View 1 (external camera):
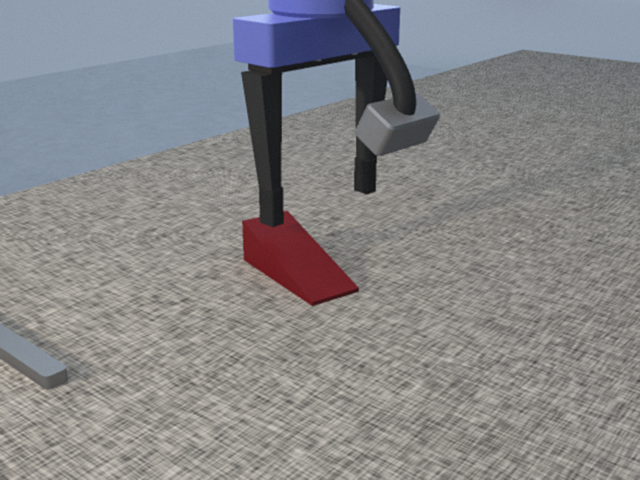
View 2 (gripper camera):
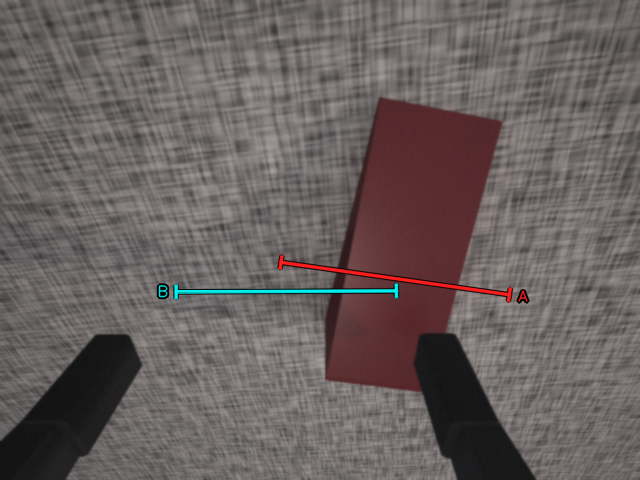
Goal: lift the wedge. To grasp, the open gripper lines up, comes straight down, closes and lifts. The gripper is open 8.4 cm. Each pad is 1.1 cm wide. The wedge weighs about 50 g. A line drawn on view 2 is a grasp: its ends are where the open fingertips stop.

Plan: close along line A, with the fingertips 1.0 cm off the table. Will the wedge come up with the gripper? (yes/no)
yes
